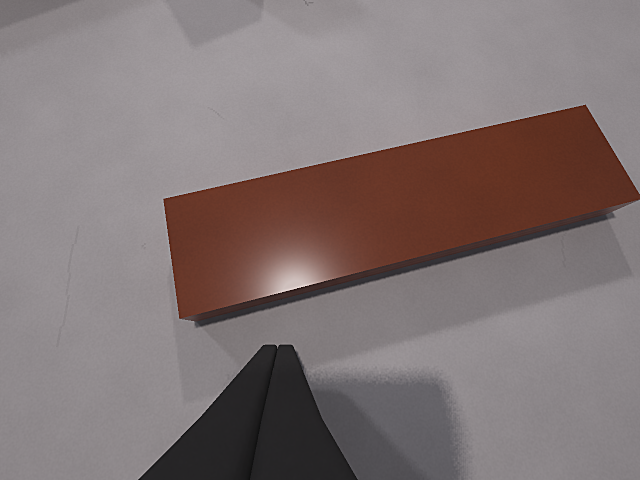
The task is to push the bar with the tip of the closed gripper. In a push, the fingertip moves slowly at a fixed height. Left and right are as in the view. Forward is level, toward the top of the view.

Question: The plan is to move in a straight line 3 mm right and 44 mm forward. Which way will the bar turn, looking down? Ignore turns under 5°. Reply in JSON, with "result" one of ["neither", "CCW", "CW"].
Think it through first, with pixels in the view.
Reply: The push goes from (278, 358) to (292, 218).
In the view, it goes mostly up.
The center of mass is at (401, 207).
The push's line passes left of the center of mass.
Pushing up, left of the center of mass, turns it clockwise.
Answer: {"result": "CW"}

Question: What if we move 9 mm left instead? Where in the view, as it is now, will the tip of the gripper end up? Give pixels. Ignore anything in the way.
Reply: (246, 359)
